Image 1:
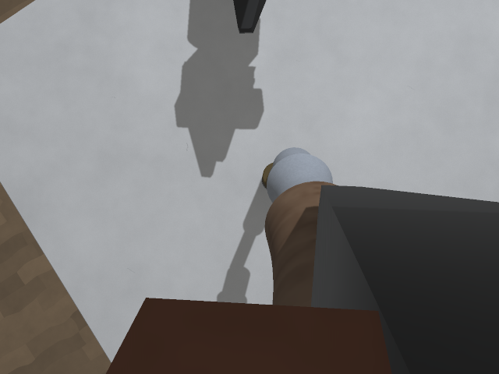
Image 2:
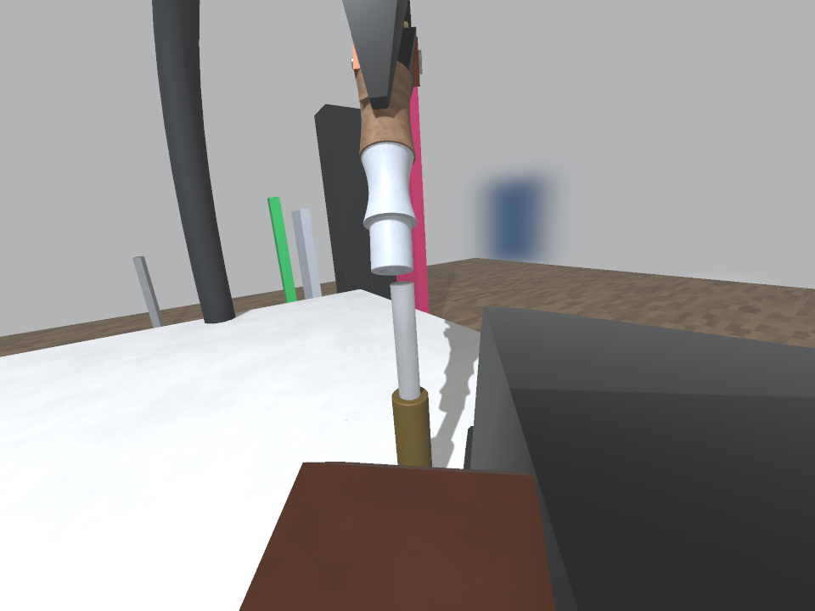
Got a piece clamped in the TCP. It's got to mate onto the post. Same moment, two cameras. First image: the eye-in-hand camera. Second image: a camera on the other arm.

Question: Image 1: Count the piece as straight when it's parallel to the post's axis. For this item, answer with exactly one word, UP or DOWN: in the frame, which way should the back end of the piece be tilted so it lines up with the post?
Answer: UP

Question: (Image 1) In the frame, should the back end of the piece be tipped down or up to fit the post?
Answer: up

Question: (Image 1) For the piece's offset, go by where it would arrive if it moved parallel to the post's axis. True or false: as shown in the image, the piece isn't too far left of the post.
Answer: True

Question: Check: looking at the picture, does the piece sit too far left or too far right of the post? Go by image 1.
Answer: Too far right
